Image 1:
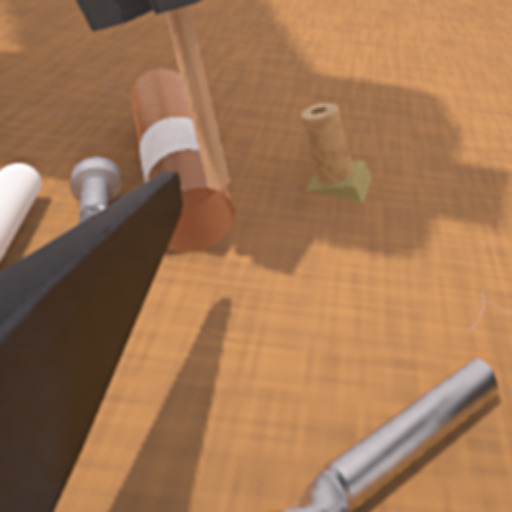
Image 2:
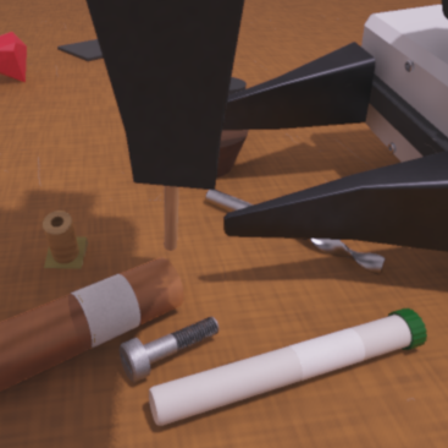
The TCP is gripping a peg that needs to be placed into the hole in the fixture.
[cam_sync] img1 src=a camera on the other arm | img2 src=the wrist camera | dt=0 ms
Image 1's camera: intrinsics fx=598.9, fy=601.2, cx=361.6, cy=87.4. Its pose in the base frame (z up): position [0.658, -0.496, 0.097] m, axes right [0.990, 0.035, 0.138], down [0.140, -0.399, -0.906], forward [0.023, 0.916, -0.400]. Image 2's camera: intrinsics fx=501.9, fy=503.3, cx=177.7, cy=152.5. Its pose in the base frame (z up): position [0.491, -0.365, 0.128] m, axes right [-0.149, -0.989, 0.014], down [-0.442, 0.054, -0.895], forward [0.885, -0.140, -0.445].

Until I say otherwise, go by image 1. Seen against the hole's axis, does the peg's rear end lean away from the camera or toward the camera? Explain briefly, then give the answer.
If it were straight, the peg would be seen about 66° from end-on
It's seen about 62° from end-on
Its rear end leans 66 - 62 = 4° toward the camera, so its tip points away from the camera
Answer: toward
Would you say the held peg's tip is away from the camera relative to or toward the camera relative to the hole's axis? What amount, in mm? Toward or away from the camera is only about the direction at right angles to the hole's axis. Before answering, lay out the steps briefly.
Image 1: tip at (218, 183), hole at (318, 110)
Image 2: tip at (170, 245), hole at (57, 221)
Let g be the gap along the axis, d the offset away from image 1's camera, and s the offset to the right in image 1
s ≈ -28.3 mm
In image 1 it looks -9.9 mm out along the axis: 0.94 g + 0.35 d + 0.03 s = -9.9
In image 2 it looks 34.7 mm across the axis (right is positive): -1.0 d - 0.06 s = 34.7
Solving: g = 2.7 mm, d = -33.0 mm
Answer: toward, 33.0 mm
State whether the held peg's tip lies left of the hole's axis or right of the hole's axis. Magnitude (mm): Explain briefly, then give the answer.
Tip at (218, 183), hole at (318, 110)
Gap along the axis ≈ 2.9 mm
Pushed straight in, it lands at (222, 194)
Its miss has a component of 114.5 px left
Scale that way ≈ 4.05 px/mm
Offset = 114.5 / 4.05 = 28.3 mm
Answer: left, 28.3 mm
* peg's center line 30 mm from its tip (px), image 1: (187, 53)
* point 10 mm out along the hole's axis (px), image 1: (310, 77)
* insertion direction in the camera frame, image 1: [0.21, 0.92, 0.33]
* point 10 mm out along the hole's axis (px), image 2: (52, 205)
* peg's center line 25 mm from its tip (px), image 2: (171, 195)
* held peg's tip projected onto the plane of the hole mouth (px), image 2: (170, 249)
